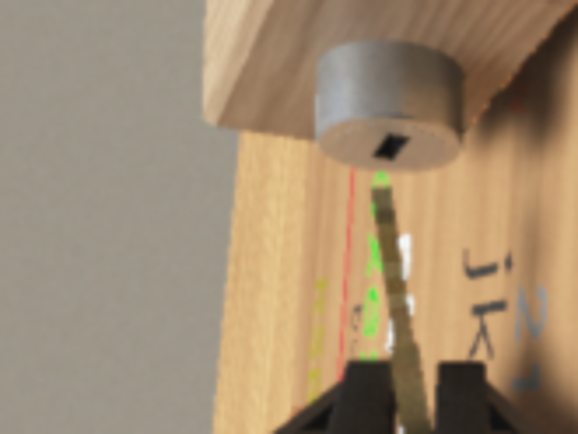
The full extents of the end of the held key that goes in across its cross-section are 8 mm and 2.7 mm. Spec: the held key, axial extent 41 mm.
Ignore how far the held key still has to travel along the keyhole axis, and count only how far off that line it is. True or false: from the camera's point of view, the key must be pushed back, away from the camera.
False
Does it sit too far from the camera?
Yes.
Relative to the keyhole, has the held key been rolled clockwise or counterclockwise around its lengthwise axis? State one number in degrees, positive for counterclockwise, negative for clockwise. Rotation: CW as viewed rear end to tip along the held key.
18.5
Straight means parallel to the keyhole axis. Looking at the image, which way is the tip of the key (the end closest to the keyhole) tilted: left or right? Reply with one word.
left
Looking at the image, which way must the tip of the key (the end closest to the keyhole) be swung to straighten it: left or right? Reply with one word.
right
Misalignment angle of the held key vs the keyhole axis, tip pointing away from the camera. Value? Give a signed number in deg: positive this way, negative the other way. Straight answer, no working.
-8.6
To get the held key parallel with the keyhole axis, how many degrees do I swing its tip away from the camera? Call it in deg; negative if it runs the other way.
8.6
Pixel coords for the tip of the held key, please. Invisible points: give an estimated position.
(381, 189)
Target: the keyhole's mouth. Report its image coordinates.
(390, 147)
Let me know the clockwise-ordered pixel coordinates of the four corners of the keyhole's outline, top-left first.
(388, 132), (411, 136), (393, 160), (370, 157)
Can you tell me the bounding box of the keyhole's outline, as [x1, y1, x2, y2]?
[370, 132, 411, 160]
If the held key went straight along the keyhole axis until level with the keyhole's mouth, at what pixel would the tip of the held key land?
(381, 158)
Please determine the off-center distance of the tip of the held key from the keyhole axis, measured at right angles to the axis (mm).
4.1
